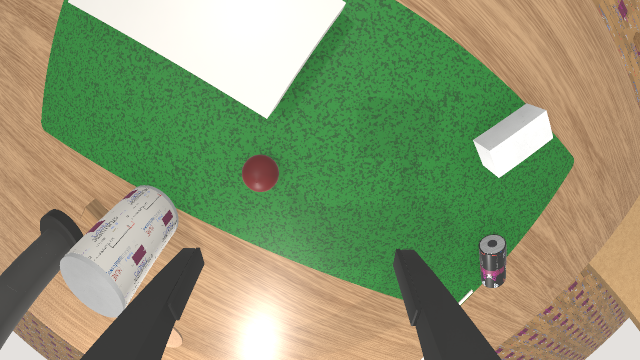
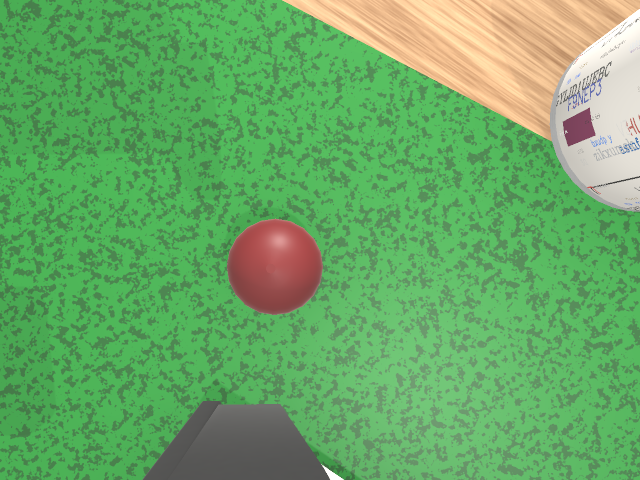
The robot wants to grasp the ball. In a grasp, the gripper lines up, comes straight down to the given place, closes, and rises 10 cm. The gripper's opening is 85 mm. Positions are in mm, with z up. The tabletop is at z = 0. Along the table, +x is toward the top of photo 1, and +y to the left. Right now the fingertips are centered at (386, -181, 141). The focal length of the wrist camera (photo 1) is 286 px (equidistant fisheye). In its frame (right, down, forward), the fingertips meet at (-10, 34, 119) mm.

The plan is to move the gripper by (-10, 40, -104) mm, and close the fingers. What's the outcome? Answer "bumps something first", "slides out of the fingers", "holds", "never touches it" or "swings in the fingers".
never touches it

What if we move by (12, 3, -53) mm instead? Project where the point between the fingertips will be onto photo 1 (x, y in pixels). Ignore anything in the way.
(295, 181)

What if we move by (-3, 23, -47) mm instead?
(262, 208)
